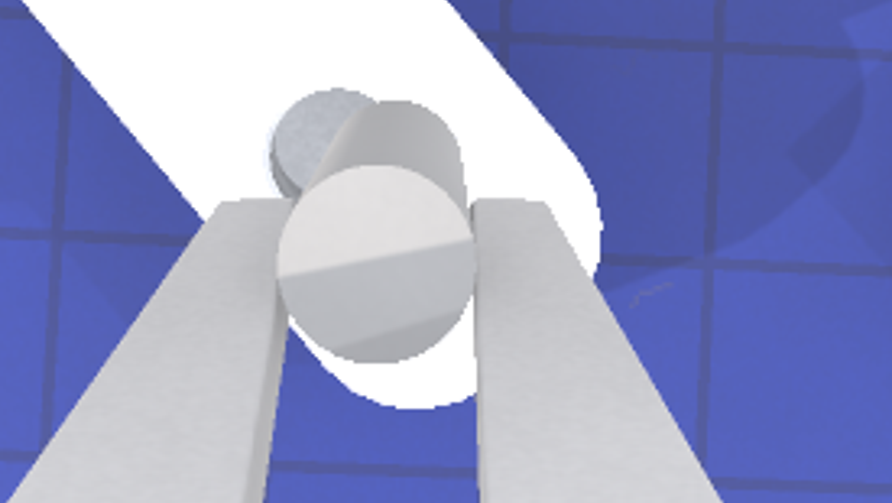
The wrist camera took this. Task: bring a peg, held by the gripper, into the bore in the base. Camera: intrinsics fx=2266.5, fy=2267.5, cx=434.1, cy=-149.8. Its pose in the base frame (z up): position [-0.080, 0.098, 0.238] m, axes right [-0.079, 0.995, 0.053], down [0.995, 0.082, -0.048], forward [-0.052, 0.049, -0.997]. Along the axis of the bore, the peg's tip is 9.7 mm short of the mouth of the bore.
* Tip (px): x=395, y=167
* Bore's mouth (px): x=337, y=156
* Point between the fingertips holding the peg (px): x=383, y=230
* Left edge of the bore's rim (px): x=269, y=156
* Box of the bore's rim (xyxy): [269, 88, 405, 224]
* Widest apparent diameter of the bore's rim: 136 px
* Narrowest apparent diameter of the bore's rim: 134 px
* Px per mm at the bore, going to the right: 10.7
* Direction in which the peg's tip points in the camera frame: [0.00, 0.05, 1.00]
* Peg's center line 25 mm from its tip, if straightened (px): x=406, y=196
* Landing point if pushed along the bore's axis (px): x=391, y=157
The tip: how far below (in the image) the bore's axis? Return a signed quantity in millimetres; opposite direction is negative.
0
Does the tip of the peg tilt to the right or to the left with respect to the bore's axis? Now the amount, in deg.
Right, 3 deg
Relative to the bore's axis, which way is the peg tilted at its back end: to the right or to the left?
Left
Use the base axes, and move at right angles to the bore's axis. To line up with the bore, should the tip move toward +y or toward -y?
-y
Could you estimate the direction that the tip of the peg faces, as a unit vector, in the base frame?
[0.00, 0.05, -1.00]
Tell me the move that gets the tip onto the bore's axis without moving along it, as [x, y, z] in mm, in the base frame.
[0.2, -5.0, 0.0]
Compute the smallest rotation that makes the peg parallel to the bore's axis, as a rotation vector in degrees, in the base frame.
[-3, 0, 0]
